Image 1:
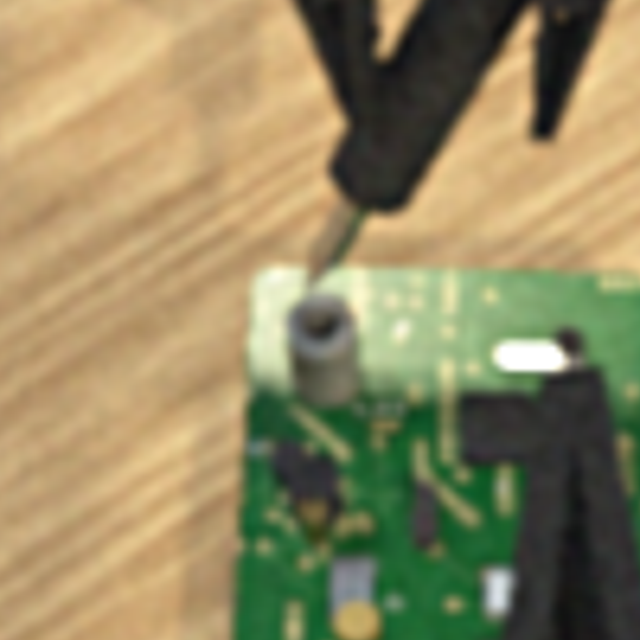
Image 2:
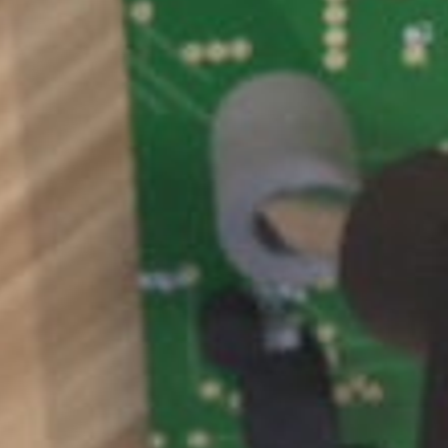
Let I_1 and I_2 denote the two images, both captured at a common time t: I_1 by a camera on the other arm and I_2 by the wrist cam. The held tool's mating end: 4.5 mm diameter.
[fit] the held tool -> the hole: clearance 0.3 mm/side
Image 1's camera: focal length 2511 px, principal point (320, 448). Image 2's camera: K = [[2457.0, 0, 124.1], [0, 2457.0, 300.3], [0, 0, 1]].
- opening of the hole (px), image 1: (320, 323)
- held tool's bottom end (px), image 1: (304, 290)
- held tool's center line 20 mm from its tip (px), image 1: (370, 179)
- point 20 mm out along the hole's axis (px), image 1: (312, 239)
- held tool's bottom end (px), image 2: (263, 205)
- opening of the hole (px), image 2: (293, 226)
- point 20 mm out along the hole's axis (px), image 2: (317, 389)
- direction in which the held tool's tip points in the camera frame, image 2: [-0.42, -0.16, 0.89]
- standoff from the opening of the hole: 2.7 mm
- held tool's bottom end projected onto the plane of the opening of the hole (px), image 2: (260, 185)
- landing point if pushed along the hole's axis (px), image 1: (306, 301)

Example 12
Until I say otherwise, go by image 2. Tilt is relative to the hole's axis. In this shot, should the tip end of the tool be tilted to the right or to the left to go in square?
It should be tilted to the right.

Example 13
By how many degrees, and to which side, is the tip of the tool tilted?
27° to the left

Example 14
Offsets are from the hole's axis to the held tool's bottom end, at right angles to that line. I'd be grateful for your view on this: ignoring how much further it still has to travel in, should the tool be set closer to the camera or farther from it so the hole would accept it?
farther

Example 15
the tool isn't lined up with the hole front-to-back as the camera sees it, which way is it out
forward, toward the camera

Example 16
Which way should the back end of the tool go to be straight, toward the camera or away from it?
Away from the camera, by 15°.

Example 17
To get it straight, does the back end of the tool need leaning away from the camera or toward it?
Away from the camera

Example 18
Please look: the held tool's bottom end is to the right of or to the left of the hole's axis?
left

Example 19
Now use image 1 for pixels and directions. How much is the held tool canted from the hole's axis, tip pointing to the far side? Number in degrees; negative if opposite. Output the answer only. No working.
-14

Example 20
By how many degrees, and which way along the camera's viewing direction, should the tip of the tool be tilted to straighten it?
14° away from the camera
